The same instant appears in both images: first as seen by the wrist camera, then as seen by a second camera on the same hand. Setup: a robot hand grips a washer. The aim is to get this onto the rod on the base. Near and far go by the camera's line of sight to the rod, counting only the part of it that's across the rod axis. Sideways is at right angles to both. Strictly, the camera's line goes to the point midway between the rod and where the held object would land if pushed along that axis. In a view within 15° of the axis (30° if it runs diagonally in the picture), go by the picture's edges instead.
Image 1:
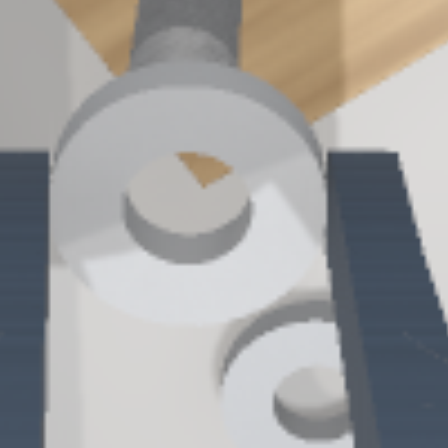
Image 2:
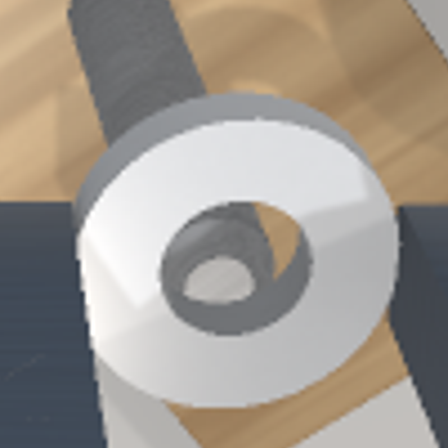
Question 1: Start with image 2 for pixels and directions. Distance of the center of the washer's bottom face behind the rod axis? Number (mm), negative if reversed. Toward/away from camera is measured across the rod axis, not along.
-6.0
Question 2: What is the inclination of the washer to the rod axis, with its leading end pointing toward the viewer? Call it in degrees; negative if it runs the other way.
-2
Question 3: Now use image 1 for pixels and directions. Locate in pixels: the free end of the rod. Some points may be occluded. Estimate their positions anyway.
(181, 88)
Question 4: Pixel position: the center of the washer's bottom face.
(188, 179)
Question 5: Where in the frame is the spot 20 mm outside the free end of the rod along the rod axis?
(169, 213)
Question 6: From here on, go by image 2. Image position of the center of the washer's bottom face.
(224, 237)
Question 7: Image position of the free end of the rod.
(218, 287)
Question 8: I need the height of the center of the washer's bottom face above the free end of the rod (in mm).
3.7 mm
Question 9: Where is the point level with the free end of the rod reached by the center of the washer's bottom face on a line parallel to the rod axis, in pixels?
(214, 210)
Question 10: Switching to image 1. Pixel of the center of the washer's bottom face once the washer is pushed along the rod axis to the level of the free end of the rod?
(190, 157)
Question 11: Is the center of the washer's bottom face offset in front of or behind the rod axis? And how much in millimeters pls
behind, 6.1 mm
